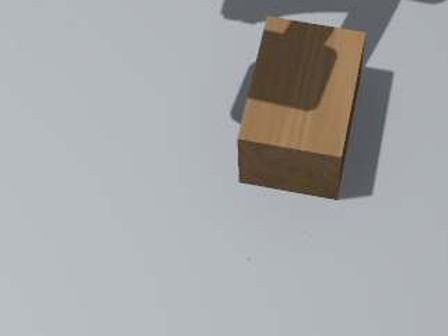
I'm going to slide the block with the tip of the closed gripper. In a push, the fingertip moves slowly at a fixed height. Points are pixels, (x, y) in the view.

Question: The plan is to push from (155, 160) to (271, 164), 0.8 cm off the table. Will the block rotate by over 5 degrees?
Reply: Yes
